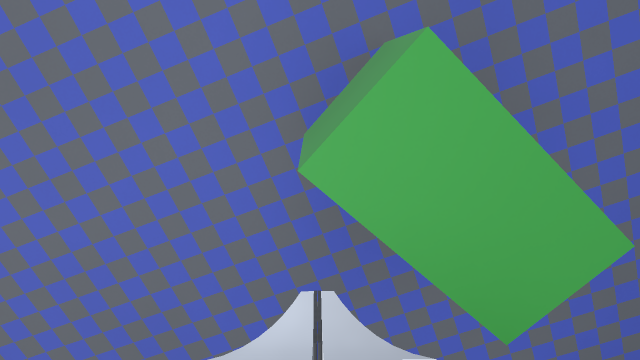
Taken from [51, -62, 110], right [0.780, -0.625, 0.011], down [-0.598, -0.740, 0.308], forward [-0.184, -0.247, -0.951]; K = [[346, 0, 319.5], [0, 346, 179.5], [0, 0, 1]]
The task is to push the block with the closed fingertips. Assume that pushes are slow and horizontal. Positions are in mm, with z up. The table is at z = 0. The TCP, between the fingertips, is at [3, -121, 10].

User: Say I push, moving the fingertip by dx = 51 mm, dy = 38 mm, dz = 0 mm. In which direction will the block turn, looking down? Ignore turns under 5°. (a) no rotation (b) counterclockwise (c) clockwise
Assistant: c

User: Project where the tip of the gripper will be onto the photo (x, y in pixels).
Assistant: [371, 121]

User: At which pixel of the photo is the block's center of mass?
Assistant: [440, 180]

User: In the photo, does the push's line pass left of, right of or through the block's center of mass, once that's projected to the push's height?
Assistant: Left of it
